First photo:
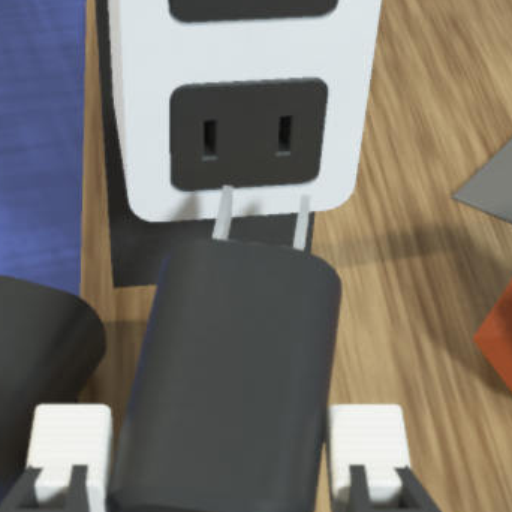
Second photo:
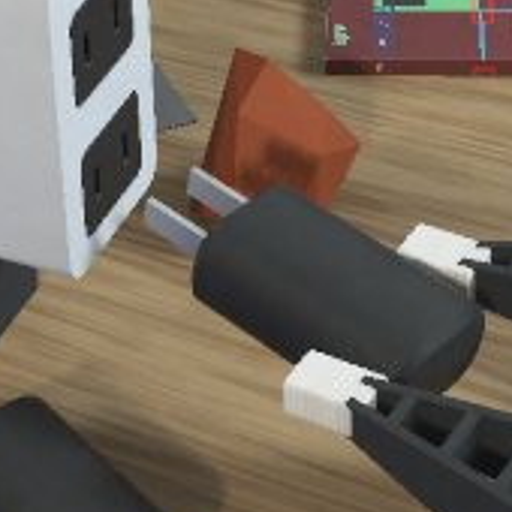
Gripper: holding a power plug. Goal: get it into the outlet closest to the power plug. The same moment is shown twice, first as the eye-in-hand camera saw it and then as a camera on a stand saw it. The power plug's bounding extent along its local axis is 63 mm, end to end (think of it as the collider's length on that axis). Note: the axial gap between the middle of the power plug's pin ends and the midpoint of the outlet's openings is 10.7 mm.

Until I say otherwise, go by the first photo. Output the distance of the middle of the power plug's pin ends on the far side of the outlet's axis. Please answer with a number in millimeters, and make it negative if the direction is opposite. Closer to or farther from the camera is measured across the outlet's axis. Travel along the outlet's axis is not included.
6

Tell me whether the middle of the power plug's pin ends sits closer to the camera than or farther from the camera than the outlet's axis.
Farther

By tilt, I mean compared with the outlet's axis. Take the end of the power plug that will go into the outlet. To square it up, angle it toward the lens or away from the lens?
Away from the lens

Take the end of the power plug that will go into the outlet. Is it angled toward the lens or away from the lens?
Toward the lens
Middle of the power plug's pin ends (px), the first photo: (266, 202)
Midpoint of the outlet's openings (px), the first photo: (247, 137)
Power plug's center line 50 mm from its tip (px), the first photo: (219, 460)
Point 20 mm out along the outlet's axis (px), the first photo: (268, 209)
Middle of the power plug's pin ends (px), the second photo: (168, 194)
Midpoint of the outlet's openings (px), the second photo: (112, 164)
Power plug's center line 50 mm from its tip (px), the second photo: (382, 332)
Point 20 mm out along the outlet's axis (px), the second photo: (209, 186)
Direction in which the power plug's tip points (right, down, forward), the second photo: [-0.64, -0.48, 0.60]
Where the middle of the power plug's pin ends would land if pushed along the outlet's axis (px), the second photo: (117, 182)
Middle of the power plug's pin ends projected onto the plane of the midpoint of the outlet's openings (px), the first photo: (255, 165)

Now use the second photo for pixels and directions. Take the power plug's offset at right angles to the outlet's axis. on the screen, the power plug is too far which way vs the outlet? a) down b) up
a

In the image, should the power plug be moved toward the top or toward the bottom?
Top
